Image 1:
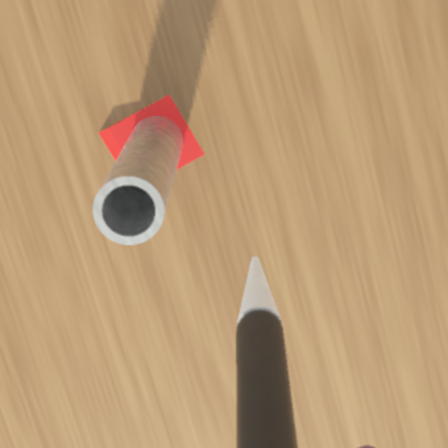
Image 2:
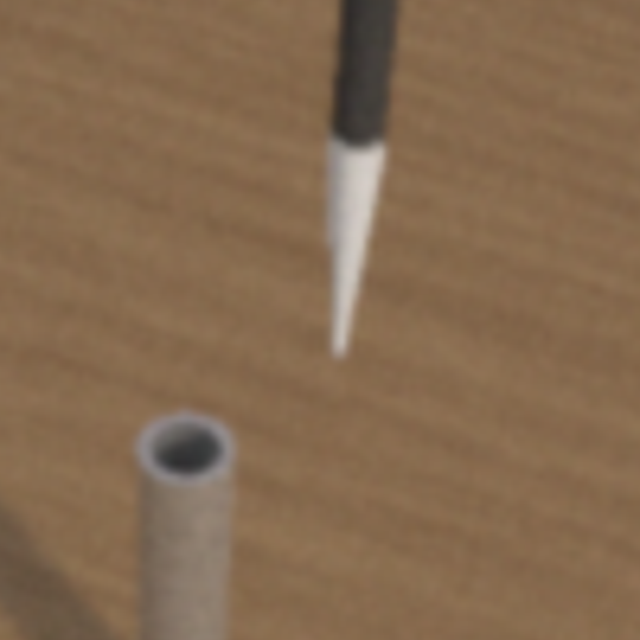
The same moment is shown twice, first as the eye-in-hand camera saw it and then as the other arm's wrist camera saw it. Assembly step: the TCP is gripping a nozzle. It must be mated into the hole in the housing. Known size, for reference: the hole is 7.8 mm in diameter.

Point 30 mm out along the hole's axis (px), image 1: (104, 271)
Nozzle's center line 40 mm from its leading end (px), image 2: (366, 45)
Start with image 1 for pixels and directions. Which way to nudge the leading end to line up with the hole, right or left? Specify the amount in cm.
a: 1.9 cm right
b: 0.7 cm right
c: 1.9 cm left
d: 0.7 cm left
c
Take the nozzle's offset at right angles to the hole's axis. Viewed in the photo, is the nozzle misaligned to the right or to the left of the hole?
Right
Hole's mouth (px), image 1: (128, 210)
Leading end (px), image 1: (255, 259)
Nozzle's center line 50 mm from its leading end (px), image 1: (264, 401)
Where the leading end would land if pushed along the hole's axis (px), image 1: (254, 251)
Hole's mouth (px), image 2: (186, 448)
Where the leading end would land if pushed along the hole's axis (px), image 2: (334, 380)
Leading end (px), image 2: (337, 352)
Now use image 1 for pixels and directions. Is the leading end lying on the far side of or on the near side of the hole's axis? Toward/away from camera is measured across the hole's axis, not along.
Far side
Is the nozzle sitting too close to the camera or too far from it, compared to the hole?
Too far
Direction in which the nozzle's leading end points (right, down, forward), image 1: [-0.09, -0.22, 0.97]
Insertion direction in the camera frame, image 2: [-0.02, 0.69, 0.72]
